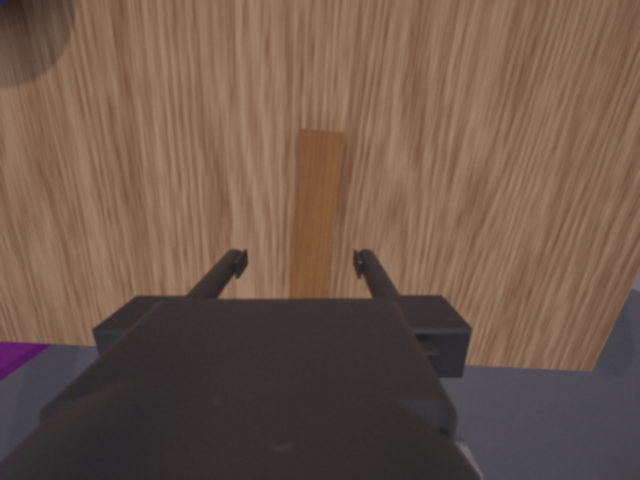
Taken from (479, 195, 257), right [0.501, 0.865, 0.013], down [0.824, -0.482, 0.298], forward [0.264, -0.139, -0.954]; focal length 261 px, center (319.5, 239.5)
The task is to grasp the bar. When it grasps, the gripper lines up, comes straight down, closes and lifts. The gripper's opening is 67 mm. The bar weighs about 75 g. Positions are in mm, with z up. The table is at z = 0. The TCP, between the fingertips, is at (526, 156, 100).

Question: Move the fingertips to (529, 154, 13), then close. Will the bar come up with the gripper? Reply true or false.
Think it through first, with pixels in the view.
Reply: Open fingertips: (270, 227) and (340, 227)
Their height above the table: 13 mm
Way in: clear.
The fingers overlap it by 6 mm from their tips.
Width at the pads: 37 mm
Once gripped, the pads press on it head-on.
Weight: about 75 g
Center of mass: (313, 227), 1 mm horizontally from the middle of where it's gripped
The pads can hold that.
Answer: true

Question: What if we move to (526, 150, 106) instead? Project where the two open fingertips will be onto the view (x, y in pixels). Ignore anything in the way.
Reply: (237, 264) and (345, 264)

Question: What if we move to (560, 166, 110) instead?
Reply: (288, 298) and (394, 298)

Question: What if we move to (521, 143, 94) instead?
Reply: (230, 256) and (331, 256)

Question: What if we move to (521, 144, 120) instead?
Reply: (216, 272) and (334, 272)

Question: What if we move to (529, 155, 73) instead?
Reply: (258, 247) and (348, 247)

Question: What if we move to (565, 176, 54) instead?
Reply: (307, 263) and (387, 263)

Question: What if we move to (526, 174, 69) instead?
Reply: (278, 230) and (368, 230)
